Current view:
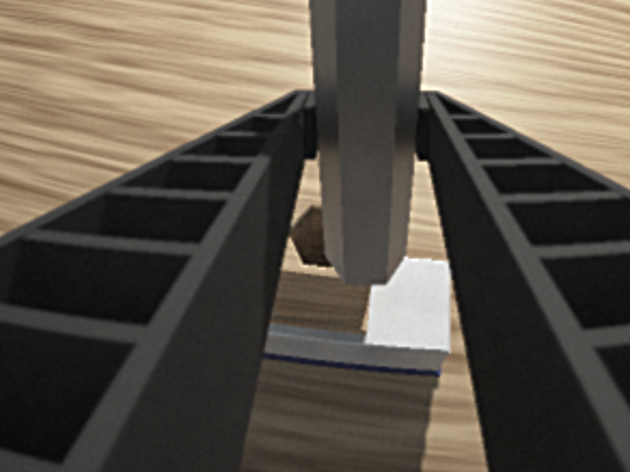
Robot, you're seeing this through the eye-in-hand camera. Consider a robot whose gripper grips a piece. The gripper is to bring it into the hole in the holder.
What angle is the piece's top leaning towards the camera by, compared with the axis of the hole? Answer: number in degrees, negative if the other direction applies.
-6

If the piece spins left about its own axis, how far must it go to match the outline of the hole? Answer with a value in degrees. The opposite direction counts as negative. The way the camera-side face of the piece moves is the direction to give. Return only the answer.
4

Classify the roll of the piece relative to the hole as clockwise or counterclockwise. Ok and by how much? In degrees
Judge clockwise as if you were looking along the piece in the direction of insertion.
counterclockwise, 4°

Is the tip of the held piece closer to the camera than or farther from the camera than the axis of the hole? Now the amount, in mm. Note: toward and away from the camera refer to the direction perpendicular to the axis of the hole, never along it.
closer, 20 mm

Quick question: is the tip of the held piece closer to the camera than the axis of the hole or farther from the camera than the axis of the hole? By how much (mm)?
closer, 20 mm

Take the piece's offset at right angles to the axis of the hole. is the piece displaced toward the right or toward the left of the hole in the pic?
toward the right

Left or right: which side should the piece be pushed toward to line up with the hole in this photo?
left

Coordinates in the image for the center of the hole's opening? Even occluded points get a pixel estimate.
[326, 236]

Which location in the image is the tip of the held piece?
[365, 258]

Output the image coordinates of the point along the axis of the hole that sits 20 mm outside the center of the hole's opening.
[329, 203]

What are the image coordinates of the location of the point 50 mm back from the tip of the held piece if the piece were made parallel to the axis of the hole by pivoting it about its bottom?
[387, 146]

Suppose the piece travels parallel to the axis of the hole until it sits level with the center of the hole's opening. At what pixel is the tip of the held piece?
[358, 295]

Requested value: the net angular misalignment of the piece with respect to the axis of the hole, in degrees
8°
